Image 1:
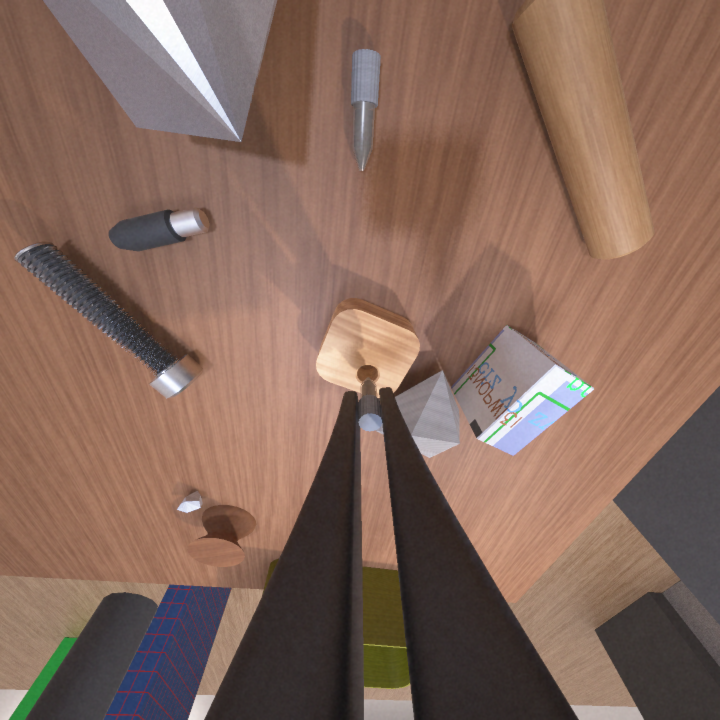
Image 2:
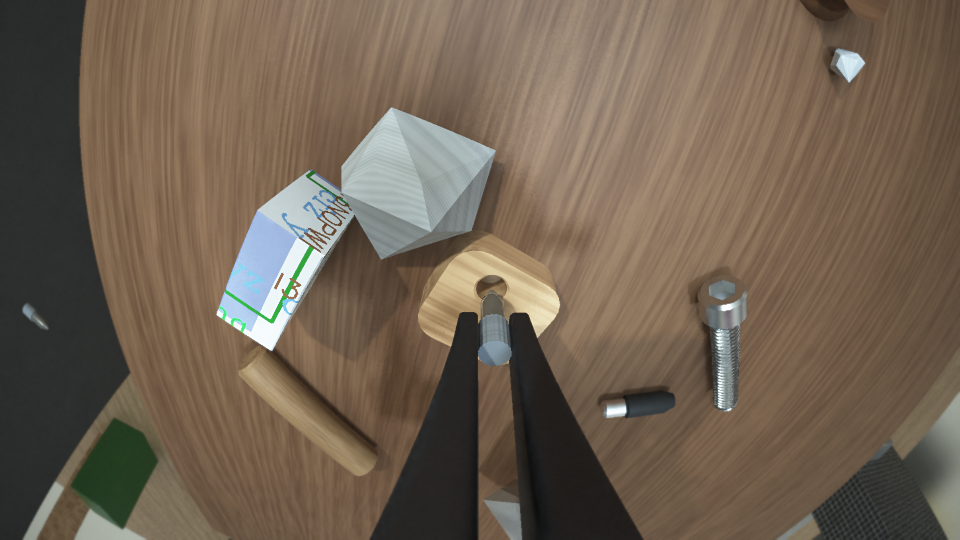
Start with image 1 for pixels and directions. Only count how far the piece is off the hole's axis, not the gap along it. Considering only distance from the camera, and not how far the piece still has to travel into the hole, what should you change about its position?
Move it closer to the camera
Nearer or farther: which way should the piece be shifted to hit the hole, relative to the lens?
Nearer
